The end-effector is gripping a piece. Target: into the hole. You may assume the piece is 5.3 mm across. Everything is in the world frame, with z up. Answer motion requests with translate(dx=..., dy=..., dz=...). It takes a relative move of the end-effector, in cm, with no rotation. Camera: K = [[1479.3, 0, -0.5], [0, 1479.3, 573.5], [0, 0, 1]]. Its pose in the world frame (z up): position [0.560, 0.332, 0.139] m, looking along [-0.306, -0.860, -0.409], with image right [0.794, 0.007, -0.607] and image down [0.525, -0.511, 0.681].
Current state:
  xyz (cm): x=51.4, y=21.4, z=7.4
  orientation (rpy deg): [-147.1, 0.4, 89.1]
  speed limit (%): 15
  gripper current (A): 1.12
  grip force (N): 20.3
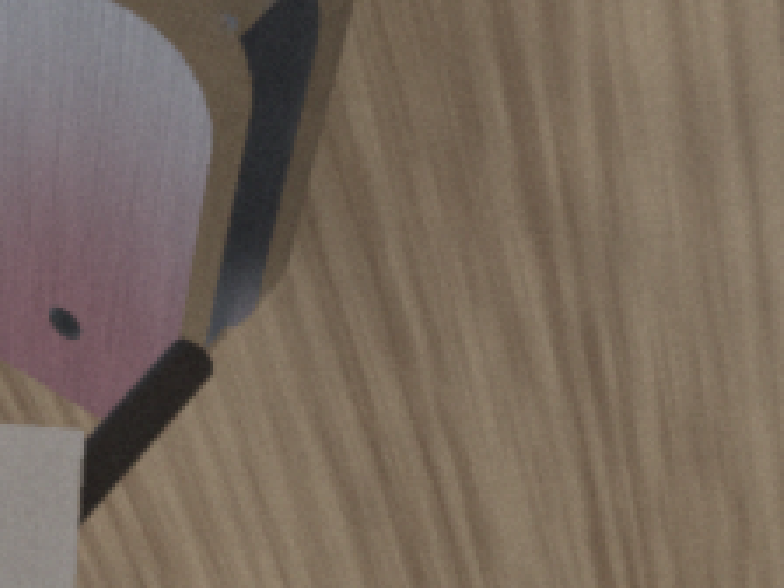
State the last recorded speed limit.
15%
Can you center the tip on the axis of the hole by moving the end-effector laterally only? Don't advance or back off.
translate(dx=-2.9, dy=-3.6, dz=0.0)
